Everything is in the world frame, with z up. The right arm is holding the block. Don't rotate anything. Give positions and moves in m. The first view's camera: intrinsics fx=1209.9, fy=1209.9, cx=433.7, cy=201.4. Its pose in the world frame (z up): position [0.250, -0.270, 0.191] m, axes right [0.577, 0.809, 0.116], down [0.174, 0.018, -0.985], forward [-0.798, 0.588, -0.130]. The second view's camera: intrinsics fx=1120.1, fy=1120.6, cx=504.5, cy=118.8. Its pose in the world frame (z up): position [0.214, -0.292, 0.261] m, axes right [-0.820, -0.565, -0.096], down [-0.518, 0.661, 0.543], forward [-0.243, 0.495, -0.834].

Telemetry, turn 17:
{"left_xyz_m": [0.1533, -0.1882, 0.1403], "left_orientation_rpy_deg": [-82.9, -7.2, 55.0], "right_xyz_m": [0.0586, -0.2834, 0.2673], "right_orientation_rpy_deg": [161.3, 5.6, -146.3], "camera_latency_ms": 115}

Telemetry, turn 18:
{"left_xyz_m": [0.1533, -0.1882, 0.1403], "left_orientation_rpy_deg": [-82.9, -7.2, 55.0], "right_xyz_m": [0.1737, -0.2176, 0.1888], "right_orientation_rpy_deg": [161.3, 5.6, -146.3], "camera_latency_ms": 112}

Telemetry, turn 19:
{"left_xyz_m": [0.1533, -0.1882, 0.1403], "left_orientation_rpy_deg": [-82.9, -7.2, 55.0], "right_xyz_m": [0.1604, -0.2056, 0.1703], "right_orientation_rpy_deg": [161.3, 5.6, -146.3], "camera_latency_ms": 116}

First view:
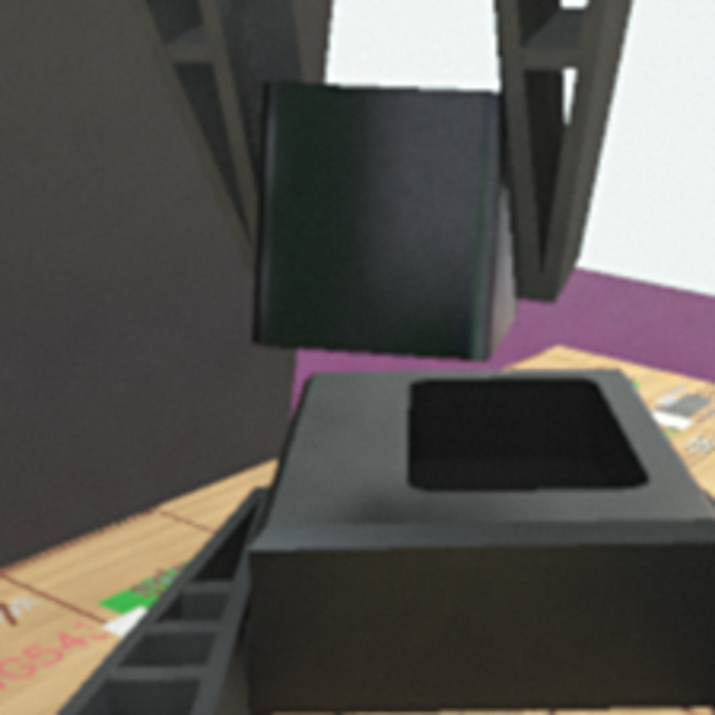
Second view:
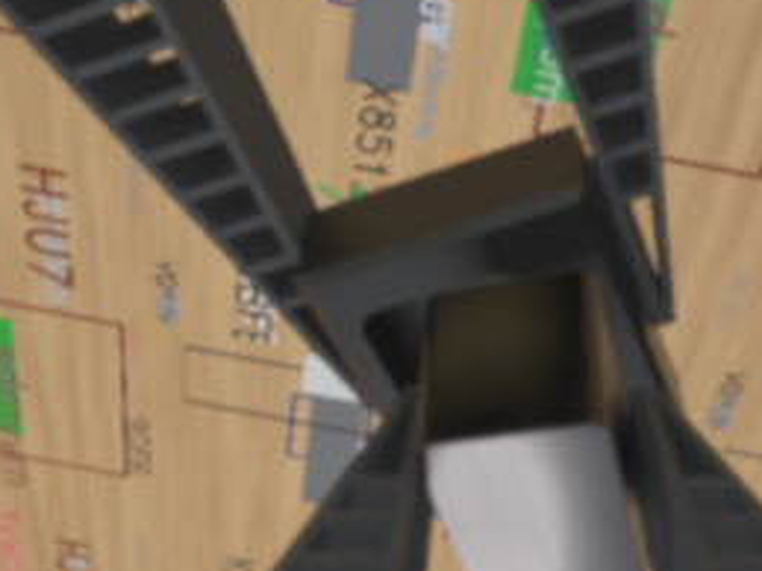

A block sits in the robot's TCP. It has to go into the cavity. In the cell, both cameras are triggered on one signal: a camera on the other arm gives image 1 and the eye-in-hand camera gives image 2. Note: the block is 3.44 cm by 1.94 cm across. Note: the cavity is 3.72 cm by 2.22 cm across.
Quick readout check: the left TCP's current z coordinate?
0.1403

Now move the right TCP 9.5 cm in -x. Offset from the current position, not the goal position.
[-0.0950, 0.0000, 0.0000]
